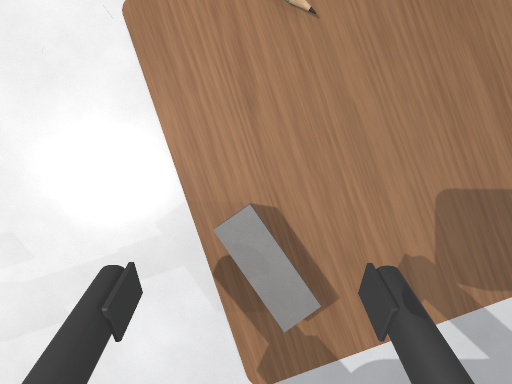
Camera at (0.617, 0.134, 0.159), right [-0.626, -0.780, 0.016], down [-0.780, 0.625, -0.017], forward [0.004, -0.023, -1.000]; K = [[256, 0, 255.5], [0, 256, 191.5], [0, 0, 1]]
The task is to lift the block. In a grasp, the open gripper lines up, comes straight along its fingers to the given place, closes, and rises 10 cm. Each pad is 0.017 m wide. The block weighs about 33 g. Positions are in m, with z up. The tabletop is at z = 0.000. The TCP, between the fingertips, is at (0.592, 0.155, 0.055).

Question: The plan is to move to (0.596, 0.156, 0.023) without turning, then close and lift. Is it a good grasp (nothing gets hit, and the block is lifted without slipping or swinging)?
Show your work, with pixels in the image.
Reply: Open fingertips: (159, 253) and (329, 254)
Their height above the table: 0.023 m
Way in: clear.
The fingers overlap it by 0.006 m from their tips.
They meet a corner or a slope.
That's too steep for friction to hold.
Answer: No.
